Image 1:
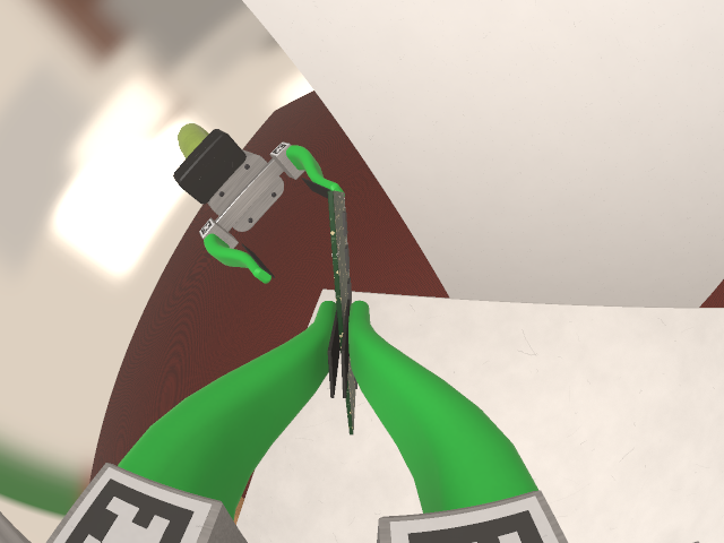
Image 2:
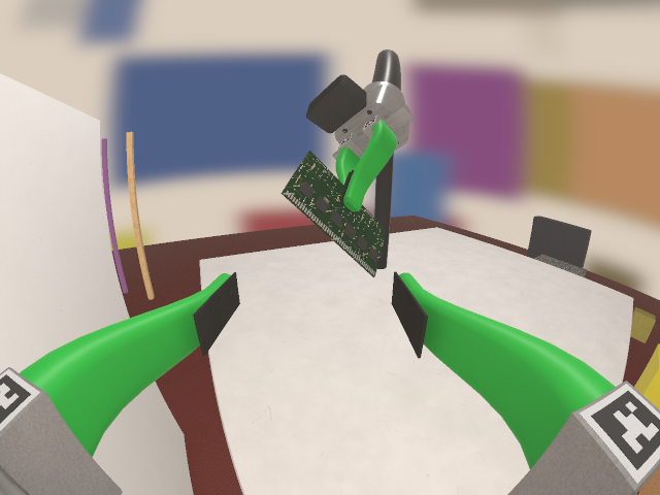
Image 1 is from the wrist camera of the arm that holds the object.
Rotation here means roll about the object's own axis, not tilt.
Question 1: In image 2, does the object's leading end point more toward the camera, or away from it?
toward

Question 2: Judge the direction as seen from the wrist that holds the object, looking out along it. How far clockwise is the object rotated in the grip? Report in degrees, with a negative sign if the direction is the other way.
-3

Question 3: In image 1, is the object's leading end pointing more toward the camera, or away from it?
away

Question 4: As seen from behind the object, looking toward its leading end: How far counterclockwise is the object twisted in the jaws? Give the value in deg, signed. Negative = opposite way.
3
